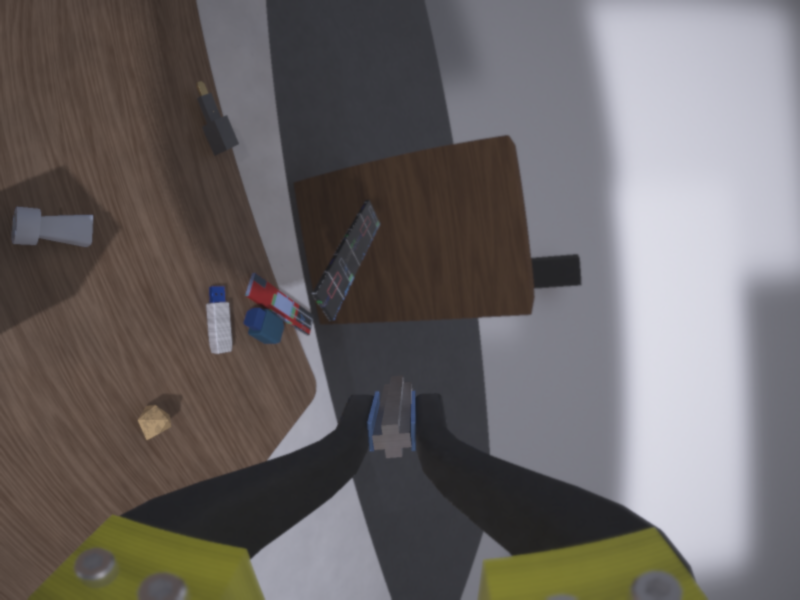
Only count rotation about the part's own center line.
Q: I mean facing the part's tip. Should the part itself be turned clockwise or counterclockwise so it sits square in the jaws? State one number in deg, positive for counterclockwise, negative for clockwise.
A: 5
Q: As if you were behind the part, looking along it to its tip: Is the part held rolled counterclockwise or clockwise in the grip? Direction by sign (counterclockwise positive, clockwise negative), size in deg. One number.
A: 5
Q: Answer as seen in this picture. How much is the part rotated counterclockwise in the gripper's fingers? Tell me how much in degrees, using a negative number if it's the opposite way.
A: 5
